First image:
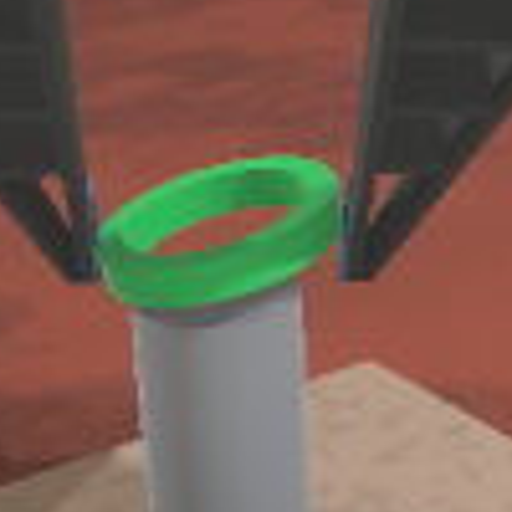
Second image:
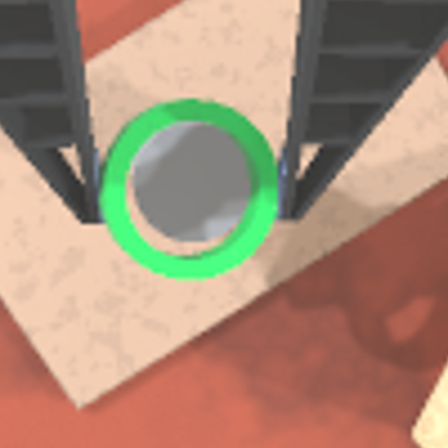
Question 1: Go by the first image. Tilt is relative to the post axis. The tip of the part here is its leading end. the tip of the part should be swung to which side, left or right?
left

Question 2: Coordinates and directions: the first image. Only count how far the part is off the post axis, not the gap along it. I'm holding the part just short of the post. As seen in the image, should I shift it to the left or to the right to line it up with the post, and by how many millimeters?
To the left, 1.6 mm
